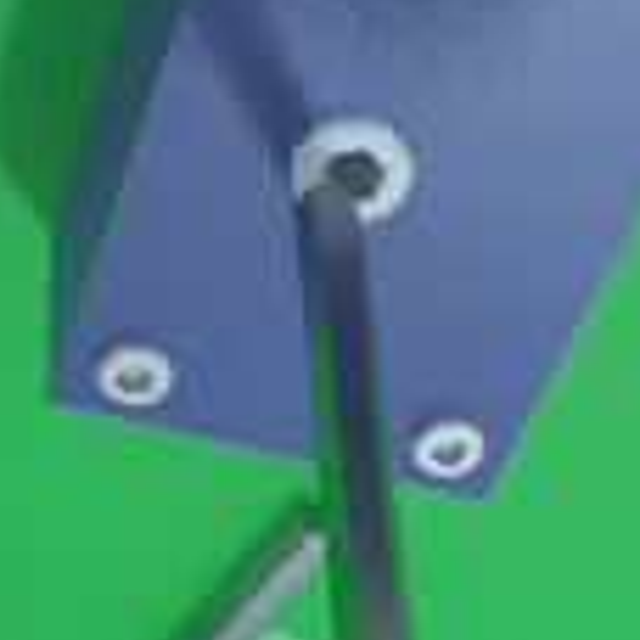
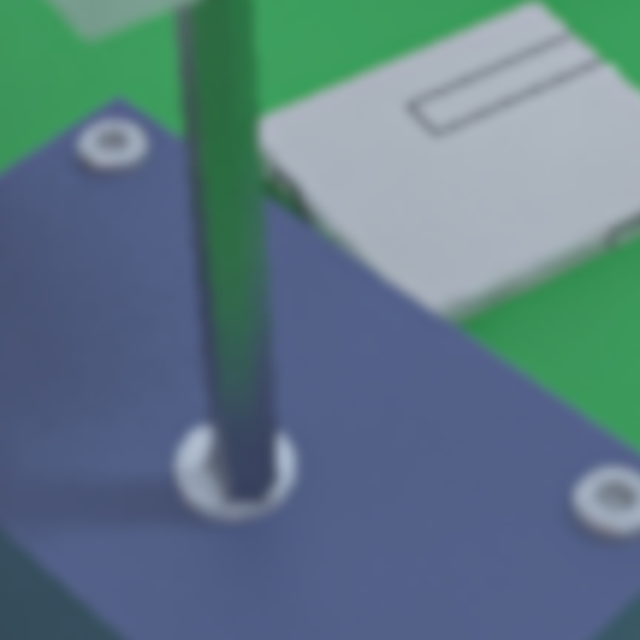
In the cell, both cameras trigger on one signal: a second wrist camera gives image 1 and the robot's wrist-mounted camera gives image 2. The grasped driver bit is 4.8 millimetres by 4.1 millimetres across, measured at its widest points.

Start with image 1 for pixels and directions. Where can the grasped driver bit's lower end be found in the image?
(326, 207)

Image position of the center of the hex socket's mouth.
(353, 177)

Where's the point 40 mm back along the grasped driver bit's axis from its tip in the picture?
(370, 608)

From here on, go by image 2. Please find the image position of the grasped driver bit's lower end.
(247, 482)

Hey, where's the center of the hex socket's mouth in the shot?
(234, 460)

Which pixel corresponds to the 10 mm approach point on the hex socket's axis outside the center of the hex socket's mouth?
(228, 366)

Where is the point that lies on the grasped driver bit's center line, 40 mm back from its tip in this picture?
(216, 53)

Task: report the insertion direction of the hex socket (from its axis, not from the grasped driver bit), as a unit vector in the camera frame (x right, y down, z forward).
[0.04, 0.78, 0.62]

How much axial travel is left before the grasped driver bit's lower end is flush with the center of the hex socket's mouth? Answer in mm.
1 mm

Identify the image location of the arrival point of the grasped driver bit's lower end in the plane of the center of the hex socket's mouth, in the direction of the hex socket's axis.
(247, 489)

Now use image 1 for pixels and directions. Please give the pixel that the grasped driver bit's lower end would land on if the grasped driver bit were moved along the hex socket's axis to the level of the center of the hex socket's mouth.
(325, 201)

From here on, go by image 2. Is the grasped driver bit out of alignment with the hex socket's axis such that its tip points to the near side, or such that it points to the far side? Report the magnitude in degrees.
Far side, 0.1°

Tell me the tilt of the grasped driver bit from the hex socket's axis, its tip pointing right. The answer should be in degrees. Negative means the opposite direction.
0.3

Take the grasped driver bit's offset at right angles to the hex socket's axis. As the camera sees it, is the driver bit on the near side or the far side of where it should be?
the near side

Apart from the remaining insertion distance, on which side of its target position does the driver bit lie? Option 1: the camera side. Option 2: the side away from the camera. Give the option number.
1

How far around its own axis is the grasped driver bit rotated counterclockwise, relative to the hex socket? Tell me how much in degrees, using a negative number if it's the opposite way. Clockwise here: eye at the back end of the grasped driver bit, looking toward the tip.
-15.7
